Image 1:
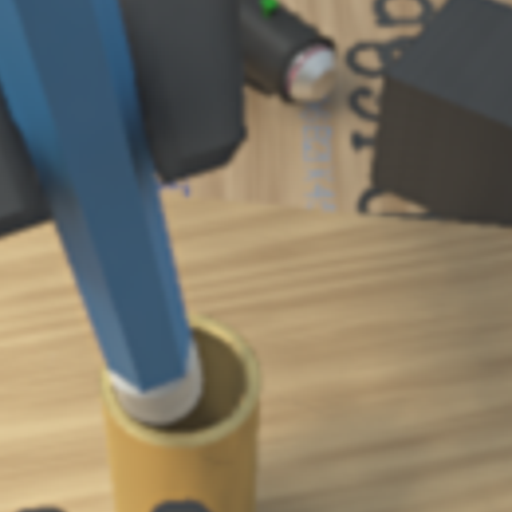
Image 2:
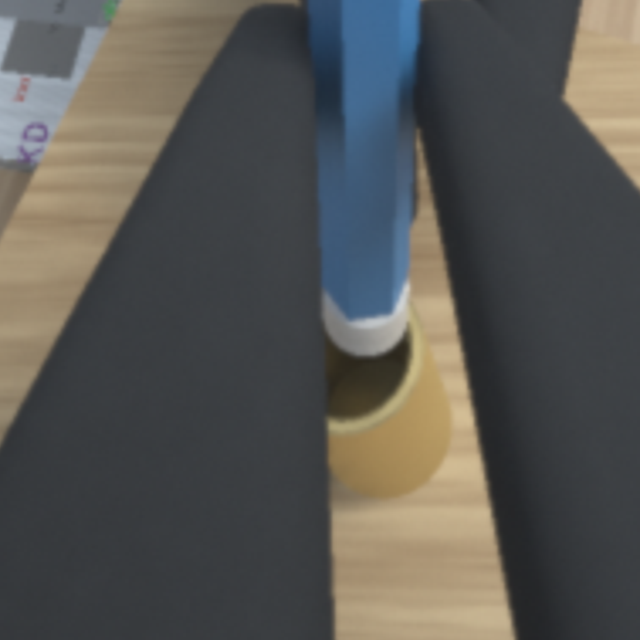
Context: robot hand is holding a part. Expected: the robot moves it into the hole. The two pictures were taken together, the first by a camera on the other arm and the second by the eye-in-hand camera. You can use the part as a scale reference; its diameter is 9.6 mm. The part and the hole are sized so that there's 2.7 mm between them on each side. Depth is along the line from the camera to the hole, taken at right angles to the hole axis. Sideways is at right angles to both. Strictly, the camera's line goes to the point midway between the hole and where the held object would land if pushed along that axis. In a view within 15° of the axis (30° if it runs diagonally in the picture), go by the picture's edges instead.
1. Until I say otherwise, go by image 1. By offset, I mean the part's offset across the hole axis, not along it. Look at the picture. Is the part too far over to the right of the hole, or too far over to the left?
left
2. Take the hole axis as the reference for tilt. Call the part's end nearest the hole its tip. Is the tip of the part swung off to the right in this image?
Yes.
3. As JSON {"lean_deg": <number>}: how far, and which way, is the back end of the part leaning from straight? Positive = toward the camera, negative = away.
{"lean_deg": 10}
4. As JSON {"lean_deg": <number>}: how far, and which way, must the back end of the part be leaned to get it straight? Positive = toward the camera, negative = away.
{"lean_deg": -10}
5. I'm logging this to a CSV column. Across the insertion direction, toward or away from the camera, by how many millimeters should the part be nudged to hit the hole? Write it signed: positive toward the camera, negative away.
-3.0
